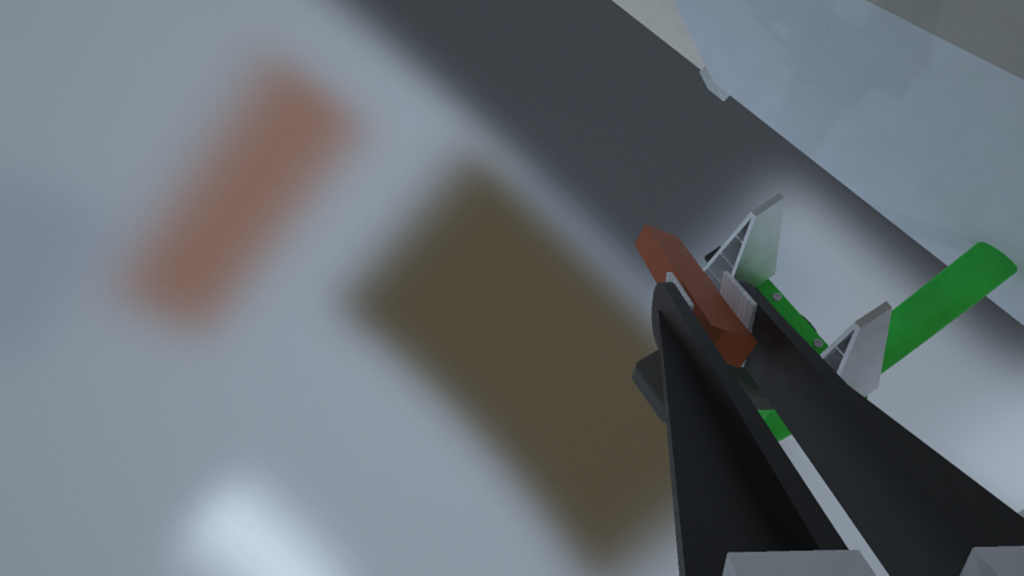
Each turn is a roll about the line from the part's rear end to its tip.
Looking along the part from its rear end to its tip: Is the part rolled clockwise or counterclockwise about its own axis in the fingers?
Clockwise
